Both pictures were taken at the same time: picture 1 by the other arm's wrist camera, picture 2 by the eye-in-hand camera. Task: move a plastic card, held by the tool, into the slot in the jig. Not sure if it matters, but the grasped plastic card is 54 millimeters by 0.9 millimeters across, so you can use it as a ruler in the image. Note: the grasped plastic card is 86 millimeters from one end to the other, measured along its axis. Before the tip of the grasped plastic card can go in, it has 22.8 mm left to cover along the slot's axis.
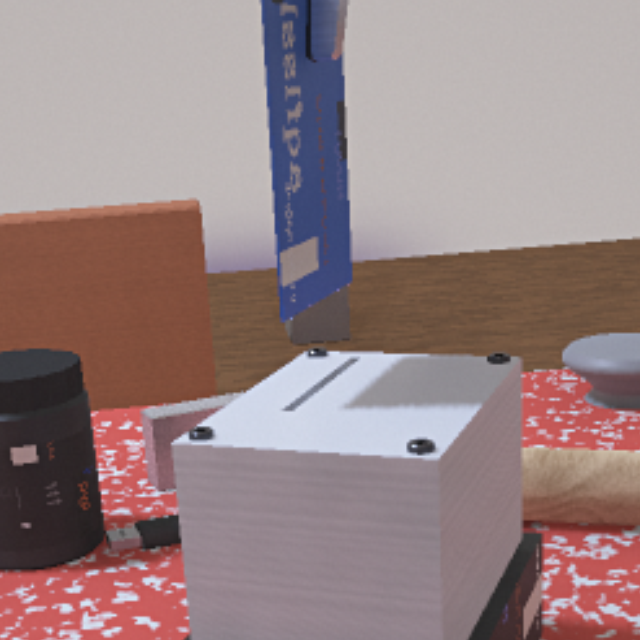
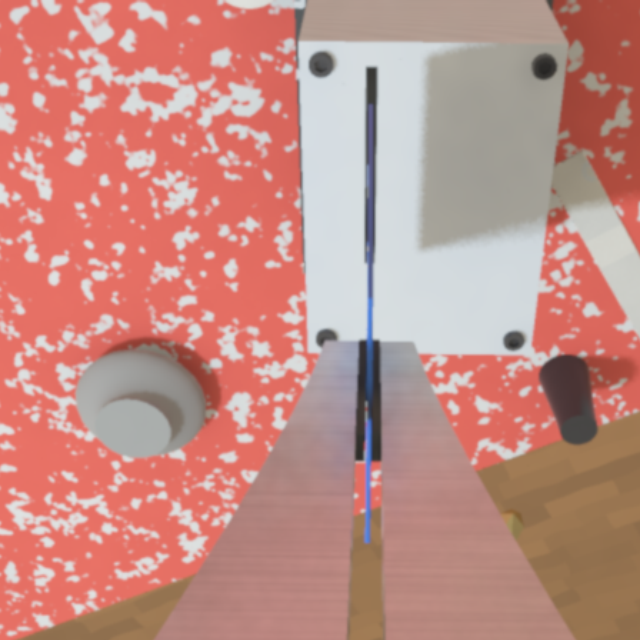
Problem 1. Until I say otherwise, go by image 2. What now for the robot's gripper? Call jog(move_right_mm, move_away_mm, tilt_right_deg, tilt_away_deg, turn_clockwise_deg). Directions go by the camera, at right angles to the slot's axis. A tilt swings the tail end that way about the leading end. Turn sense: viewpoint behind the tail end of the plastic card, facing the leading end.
jog(0.1, -0.1, 0, 0, 0)
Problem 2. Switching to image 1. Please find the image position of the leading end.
[319, 300]
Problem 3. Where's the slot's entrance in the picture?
[324, 382]
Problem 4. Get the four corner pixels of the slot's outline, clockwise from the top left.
[281, 410], [351, 357], [361, 357], [292, 410]
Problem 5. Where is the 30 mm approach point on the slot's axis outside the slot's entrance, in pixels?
[318, 274]
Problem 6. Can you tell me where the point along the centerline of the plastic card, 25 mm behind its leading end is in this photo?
[314, 207]
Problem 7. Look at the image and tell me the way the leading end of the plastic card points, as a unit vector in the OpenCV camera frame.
[0.06, 0.94, 0.33]
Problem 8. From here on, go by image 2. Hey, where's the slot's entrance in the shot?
[370, 171]
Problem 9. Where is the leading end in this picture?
[369, 209]
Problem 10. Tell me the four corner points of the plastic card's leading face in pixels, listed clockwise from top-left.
[368, 109], [372, 109], [370, 298], [366, 298]
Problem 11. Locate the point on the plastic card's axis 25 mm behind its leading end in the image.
[369, 259]
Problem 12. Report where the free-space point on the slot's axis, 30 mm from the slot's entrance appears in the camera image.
[369, 222]
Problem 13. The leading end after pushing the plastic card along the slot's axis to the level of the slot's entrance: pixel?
[370, 171]
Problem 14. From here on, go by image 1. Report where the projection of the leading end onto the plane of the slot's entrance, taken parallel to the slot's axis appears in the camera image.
[323, 382]
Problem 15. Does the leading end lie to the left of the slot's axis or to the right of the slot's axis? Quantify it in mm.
0 mm
